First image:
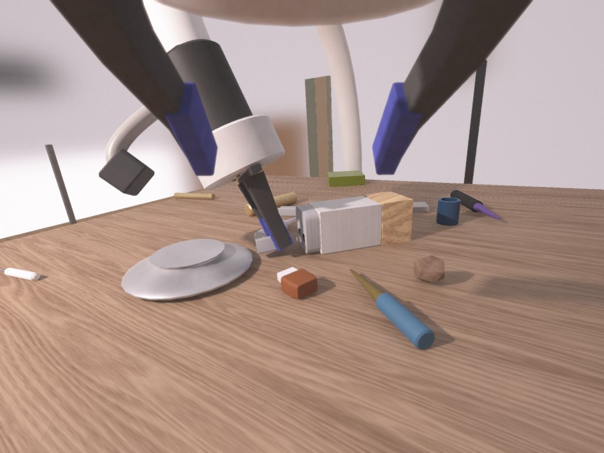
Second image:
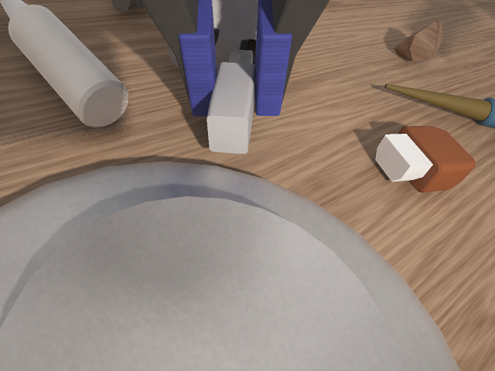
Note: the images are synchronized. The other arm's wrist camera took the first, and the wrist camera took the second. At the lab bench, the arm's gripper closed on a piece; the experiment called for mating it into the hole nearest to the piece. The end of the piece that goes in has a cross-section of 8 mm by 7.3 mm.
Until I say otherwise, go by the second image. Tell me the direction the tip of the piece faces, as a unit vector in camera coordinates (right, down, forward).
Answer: [0.09, -0.74, 0.66]
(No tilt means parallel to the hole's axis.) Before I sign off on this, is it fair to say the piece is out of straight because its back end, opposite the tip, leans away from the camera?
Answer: Yes
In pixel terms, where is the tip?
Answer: (241, 60)
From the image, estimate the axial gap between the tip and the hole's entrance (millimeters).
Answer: 8
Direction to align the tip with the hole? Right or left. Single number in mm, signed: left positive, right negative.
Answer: -3
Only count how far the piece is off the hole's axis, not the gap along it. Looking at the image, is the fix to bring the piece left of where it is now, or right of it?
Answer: The fix is to bring it right.
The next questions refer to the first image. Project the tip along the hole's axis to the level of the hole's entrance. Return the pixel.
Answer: (303, 237)
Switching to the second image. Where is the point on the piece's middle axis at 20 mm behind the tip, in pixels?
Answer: (235, 96)
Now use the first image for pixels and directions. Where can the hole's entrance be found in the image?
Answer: (303, 237)
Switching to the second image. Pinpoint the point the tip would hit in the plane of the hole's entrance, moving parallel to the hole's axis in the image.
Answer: (243, 49)
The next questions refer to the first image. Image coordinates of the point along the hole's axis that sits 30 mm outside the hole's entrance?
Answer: (273, 242)
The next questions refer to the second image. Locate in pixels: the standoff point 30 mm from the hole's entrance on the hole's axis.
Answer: (246, 98)
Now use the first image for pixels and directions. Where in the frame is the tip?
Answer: (295, 238)
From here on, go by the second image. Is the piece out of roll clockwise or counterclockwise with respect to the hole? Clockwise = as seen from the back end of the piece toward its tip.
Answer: counterclockwise
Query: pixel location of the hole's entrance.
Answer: (251, 51)
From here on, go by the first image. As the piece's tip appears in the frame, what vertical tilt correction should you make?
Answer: Tip tilted down
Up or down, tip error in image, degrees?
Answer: Up 3°
